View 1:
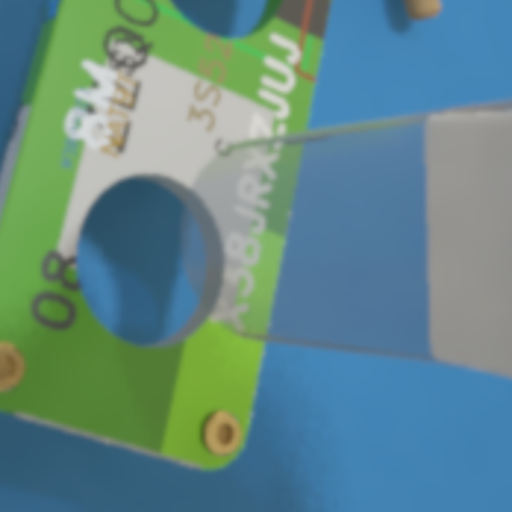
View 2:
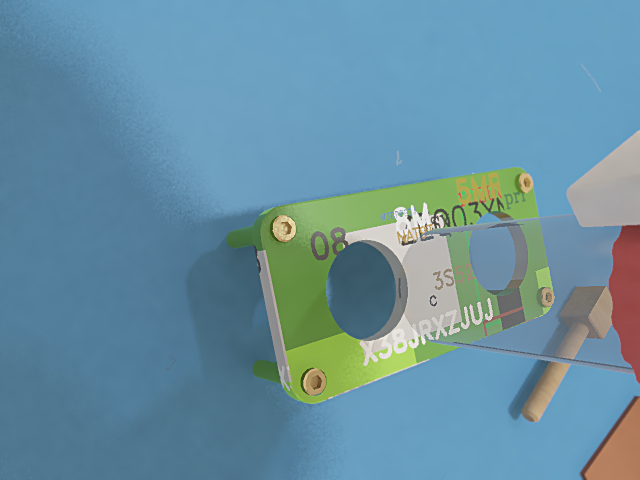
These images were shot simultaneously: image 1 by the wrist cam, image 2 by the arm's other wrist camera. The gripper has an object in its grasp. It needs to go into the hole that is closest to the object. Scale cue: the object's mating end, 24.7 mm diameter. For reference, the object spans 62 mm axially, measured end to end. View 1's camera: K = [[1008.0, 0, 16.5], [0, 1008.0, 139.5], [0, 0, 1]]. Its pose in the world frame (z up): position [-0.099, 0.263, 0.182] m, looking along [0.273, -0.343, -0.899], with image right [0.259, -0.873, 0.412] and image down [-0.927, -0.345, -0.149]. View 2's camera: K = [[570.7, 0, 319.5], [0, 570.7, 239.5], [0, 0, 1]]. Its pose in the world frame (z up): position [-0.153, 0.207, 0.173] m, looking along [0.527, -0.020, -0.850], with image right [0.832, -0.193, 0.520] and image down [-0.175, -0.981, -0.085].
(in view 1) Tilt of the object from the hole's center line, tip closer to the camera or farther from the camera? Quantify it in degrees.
closer, 0.1°
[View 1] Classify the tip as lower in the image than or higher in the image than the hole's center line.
higher
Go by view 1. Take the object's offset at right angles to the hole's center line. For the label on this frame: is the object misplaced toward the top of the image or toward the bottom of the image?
Top
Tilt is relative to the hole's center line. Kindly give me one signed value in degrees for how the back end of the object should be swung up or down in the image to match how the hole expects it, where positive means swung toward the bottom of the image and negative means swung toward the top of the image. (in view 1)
-3.0°
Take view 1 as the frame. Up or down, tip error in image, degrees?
Up 3.0°
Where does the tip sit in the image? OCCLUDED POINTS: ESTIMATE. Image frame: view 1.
[259, 238]
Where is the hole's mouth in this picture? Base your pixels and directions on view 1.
[153, 259]
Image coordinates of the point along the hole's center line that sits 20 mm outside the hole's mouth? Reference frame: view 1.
[236, 252]
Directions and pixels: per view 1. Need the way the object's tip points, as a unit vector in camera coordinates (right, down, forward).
[-0.42, 0.10, 0.90]
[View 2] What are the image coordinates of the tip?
[441, 285]
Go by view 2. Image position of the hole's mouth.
[368, 289]
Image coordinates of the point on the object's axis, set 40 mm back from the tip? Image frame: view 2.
[616, 289]
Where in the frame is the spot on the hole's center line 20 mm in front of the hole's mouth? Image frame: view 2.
[422, 288]
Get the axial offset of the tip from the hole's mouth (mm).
25 mm
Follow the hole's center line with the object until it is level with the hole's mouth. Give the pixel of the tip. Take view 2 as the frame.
[372, 287]
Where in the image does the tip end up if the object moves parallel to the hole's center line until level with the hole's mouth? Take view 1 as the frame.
[152, 249]
